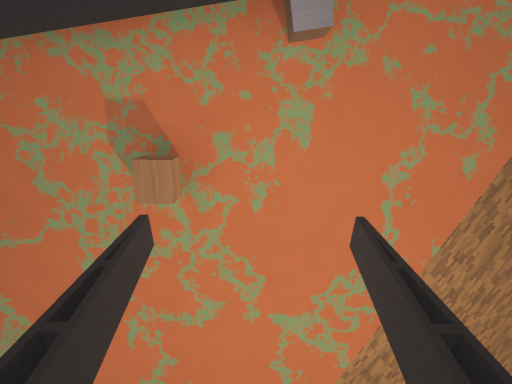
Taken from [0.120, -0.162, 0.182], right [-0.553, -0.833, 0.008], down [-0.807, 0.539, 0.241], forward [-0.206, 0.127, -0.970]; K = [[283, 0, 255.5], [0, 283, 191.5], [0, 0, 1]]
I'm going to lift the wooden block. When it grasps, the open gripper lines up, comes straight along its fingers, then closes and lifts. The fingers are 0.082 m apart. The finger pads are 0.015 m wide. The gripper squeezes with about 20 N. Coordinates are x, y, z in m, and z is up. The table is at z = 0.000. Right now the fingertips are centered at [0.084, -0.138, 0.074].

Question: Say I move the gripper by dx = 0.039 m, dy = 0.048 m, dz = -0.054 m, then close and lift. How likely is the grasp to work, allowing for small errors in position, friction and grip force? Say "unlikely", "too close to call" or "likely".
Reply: too close to call
